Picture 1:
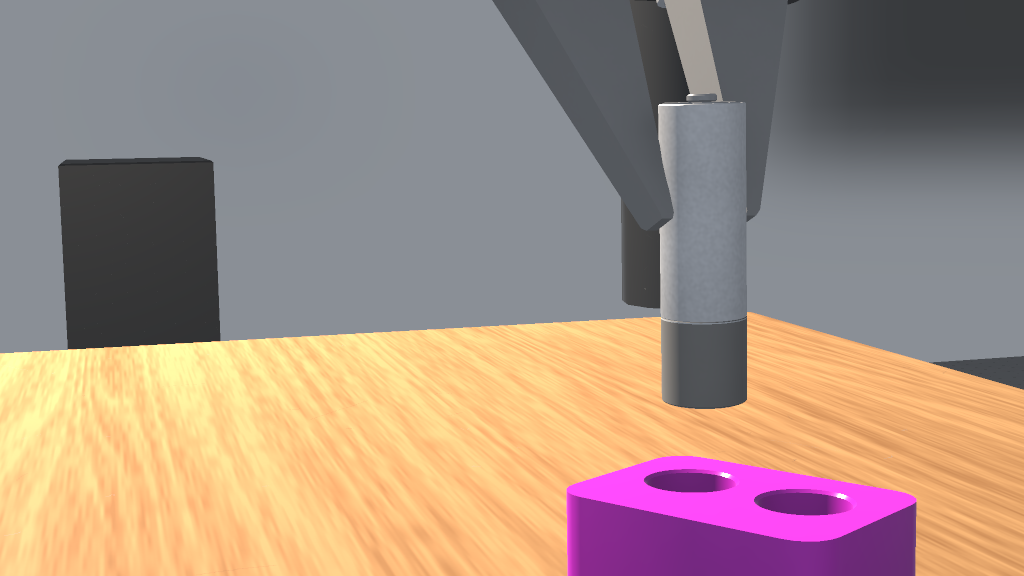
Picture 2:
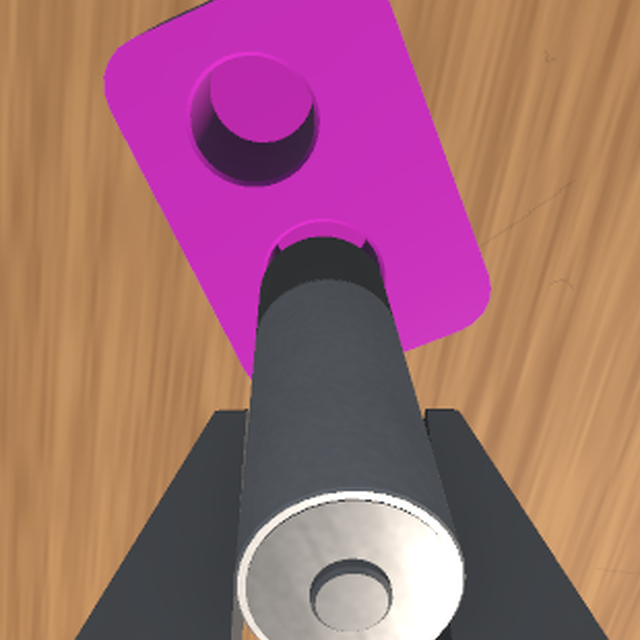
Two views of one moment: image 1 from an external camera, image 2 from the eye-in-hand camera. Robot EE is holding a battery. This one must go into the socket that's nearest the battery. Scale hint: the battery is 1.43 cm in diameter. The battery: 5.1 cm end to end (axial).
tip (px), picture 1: [704, 400]
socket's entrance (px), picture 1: [691, 480]
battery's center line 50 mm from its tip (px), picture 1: [701, 101]
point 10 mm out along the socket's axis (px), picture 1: [691, 423]
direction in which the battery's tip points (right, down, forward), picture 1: [0.03, 0.99, 0.13]
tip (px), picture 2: [322, 295]
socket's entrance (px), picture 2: [323, 278]
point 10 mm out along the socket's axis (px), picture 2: [324, 307]
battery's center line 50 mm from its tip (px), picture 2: [350, 588]
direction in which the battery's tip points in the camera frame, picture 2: [-0.04, -0.40, 0.92]
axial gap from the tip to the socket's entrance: 14.5 mm
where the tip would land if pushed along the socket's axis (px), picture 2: [320, 253]
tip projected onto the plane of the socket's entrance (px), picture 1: [704, 484]

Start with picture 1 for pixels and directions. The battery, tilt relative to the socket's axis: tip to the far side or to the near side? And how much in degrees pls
far side, 1°

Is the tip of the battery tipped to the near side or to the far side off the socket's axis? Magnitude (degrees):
far side, 1°

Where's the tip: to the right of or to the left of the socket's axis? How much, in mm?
right, 2.2 mm

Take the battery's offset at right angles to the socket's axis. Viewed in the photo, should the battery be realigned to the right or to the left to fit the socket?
Left

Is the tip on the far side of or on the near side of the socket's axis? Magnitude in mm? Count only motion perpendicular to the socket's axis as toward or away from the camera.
near side, 2.7 mm

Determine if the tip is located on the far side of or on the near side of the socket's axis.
near side
